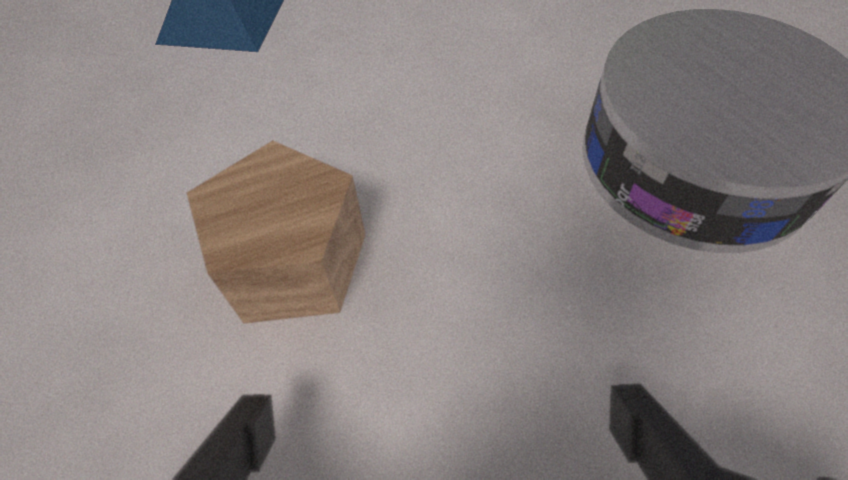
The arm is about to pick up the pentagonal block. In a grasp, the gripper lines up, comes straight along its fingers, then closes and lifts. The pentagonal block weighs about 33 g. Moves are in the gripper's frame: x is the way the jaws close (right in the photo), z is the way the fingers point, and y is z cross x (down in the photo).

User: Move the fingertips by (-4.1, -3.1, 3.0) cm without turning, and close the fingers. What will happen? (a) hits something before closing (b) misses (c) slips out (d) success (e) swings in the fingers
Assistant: d
